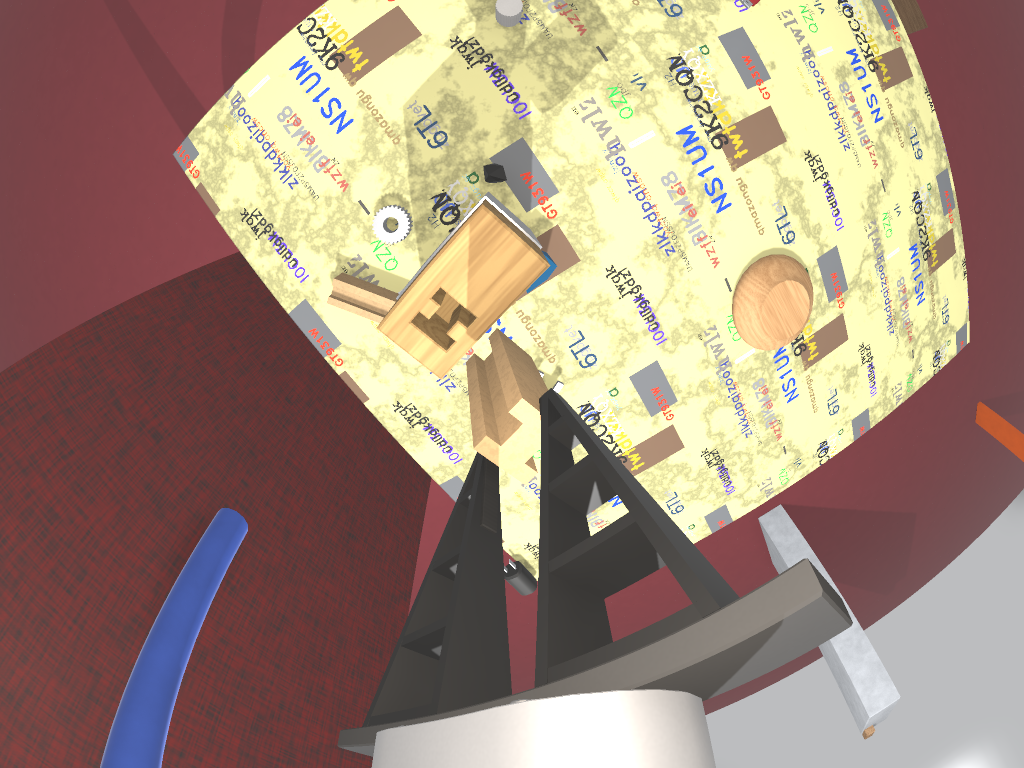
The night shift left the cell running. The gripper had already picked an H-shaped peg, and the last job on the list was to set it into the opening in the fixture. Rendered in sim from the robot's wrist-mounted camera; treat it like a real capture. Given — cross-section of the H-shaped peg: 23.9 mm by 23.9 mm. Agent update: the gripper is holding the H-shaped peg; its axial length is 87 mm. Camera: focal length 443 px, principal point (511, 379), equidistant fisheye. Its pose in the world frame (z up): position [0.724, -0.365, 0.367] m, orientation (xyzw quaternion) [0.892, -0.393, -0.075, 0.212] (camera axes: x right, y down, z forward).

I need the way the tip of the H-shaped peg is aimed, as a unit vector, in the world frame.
[-0.12, 0.02, -0.99]
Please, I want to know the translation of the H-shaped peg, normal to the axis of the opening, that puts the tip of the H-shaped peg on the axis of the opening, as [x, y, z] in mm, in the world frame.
[-6.4, 33.5, 0.0]
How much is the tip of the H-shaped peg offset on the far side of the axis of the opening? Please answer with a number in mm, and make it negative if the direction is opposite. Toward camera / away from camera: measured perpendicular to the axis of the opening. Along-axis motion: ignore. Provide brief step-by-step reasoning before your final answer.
Tip at (498, 359), opening at (443, 320)
Gap along the axis ≈ 11.1 mm
Pushed straight in, it lands at (498, 351)
Its miss has a component of 22.8 px away from the camera
Scale that way ≈ 1.77 px/mm
Offset = 22.8 / 1.77 = 12.9 mm
=> 12.9
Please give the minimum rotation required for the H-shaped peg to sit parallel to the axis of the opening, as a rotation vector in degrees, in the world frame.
[-1, -7, 0]
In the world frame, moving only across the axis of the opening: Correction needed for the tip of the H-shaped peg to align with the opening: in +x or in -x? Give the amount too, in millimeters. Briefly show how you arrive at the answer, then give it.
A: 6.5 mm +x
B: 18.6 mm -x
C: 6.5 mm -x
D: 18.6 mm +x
Move right ≈ -31.6 mm, along [0.55, -0.84, 0.00]
Move away from the camera ≈ -12.9 mm, along [-0.84, -0.55, 0.00]
x: -31.6 × 0.55 + -12.9 × -0.84 = -6.5 mm
=> C
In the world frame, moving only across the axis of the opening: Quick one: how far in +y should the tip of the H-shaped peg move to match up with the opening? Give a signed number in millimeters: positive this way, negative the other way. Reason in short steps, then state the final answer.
Move right ≈ -31.6 mm, along [0.55, -0.84, 0.00]
Move away from the camera ≈ -12.9 mm, along [-0.84, -0.55, 0.00]
y: -31.6 × -0.84 + -12.9 × -0.55 = 33.6 mm
=> 33.6
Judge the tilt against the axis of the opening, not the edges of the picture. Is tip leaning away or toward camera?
away
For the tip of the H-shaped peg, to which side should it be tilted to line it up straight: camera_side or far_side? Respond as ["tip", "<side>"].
["tip", "camera_side"]
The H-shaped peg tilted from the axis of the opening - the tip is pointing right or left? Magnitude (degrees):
4° left
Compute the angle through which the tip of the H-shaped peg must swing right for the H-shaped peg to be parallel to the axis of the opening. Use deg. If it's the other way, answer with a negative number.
4
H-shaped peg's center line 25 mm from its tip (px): (504, 377)
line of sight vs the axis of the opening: 19°
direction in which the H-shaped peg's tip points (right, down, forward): [-0.12, -0.37, 0.92]
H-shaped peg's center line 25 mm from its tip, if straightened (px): (499, 380)
